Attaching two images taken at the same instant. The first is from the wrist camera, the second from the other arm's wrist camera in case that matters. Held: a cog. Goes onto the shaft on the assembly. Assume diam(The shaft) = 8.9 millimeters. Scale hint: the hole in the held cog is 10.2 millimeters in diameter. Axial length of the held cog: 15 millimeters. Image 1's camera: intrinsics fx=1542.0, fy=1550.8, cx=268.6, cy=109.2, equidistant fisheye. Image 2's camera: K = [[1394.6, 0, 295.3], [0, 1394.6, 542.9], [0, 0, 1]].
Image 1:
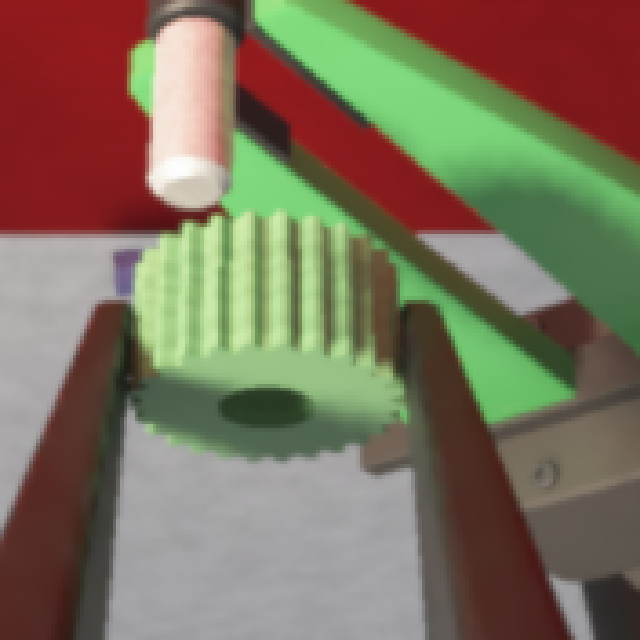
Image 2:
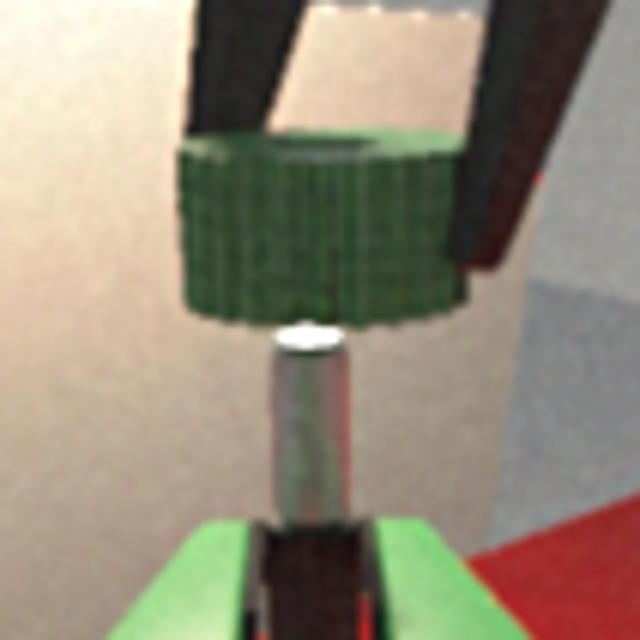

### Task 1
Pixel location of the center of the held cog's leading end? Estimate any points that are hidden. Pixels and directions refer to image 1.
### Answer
[267, 282]

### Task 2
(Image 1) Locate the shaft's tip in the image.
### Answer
[191, 191]

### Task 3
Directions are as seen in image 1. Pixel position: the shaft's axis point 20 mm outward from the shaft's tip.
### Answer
[185, 361]

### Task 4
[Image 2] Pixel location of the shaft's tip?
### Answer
[309, 335]

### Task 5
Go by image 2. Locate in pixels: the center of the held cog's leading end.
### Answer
[326, 298]

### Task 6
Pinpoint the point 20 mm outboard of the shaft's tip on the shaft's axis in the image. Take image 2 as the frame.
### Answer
[305, 144]

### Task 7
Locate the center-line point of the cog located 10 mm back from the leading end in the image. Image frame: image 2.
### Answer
[325, 195]

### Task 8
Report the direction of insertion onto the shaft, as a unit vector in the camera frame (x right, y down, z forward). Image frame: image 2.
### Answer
[0.02, 0.92, 0.38]

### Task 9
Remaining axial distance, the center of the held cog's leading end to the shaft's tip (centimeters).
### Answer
0.6 cm

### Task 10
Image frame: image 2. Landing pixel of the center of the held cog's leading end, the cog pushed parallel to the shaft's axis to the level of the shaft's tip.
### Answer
[327, 362]

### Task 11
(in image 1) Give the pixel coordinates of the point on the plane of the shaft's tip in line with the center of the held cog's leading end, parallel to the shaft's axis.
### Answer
[267, 231]

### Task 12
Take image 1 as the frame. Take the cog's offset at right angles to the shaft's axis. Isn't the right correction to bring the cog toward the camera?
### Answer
Yes
